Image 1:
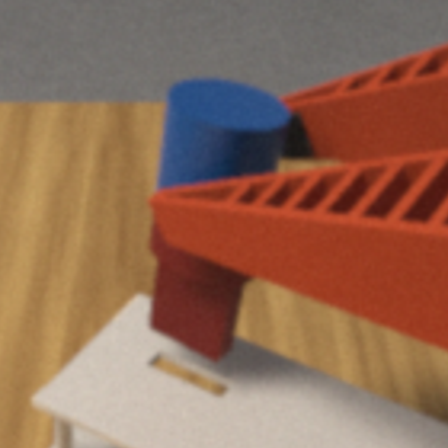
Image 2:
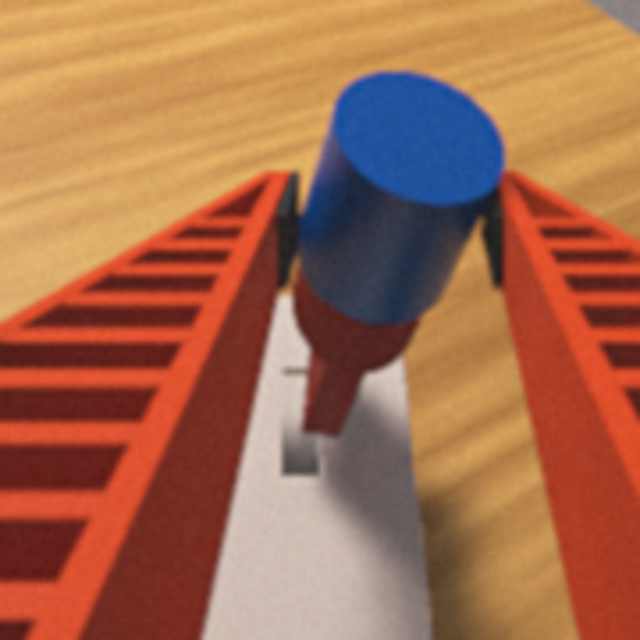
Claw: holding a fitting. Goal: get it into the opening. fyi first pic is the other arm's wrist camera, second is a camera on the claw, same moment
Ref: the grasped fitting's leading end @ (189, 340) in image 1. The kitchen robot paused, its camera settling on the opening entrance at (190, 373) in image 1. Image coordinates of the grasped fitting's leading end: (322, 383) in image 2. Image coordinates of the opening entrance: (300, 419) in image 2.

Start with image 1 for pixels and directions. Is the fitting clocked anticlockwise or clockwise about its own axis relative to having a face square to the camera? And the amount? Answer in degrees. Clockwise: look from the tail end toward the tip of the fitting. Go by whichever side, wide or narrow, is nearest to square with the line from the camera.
29° clockwise
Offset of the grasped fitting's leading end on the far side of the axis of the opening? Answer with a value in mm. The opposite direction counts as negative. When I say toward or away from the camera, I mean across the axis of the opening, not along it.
4.2
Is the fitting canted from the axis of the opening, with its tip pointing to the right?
No
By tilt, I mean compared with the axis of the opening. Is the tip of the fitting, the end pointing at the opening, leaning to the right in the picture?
No
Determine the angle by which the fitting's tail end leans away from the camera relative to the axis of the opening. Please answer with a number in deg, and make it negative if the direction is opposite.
6
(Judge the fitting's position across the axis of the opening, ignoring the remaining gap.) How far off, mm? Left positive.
1.2 mm
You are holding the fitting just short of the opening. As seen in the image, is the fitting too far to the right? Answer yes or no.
No
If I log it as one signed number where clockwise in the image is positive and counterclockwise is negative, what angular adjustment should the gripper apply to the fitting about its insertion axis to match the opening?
-6°
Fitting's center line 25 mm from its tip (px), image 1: (203, 256)
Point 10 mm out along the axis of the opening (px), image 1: (193, 344)
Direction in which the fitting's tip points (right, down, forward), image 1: [-0.14, 0.78, 0.61]
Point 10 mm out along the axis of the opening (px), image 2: (306, 389)
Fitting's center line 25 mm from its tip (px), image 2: (355, 300)
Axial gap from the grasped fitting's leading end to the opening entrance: 7.4 mm
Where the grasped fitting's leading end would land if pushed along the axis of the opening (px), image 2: (318, 406)
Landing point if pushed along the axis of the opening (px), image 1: (187, 361)
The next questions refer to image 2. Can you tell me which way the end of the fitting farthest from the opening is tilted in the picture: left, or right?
Right
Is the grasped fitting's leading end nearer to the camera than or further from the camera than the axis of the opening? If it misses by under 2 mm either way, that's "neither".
Further
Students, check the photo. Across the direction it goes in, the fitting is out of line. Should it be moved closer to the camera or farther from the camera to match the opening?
Closer
